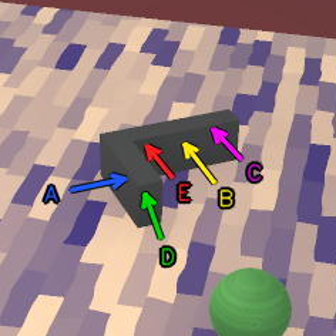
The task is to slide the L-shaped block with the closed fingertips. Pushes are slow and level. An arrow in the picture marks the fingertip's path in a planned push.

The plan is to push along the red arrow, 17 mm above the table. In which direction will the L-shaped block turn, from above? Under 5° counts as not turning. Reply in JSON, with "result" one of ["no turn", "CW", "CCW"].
{"result": "no turn"}
